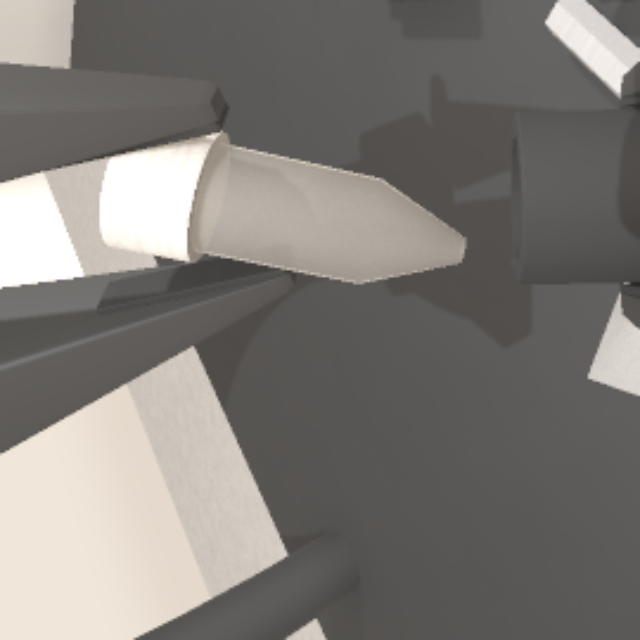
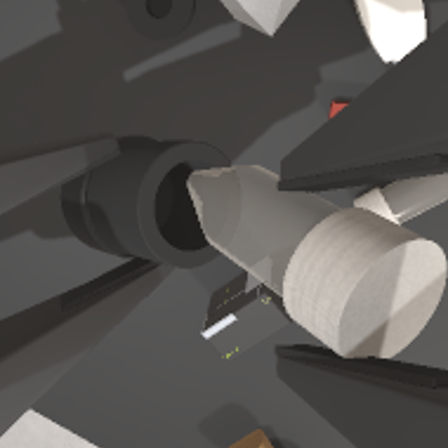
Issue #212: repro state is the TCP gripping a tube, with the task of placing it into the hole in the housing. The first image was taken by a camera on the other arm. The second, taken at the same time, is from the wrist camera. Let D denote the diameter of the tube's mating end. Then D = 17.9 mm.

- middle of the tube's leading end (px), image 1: [462, 250]
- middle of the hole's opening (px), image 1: [515, 198]
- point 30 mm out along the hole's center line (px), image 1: [343, 202]
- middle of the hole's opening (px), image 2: [193, 205]
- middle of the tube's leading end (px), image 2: [196, 180]
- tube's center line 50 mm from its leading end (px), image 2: [371, 291]
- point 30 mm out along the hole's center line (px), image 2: [283, 218]
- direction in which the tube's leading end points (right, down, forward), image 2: [-0.46, -0.44, 0.77]
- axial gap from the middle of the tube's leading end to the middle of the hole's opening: 9.4 mm
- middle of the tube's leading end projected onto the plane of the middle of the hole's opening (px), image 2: [171, 178]
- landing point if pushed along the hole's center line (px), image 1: [517, 249]
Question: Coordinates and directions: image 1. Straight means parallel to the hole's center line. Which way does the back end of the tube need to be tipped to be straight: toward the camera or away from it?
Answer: The back end needs to be tipped away from the camera.
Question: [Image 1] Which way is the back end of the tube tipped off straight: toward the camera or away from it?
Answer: The back end is tipped toward the camera.
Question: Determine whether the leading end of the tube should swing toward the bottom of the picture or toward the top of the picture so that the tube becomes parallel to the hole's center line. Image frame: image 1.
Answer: up
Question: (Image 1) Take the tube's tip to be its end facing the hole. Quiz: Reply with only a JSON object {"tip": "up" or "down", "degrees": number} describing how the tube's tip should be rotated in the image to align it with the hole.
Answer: {"tip": "up", "degrees": 13.3}
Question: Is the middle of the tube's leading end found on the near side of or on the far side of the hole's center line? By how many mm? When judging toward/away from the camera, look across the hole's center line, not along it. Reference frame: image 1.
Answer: near side, 1.6 mm
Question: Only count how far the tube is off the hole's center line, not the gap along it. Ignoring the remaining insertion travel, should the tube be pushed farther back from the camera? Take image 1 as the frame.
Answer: Yes.
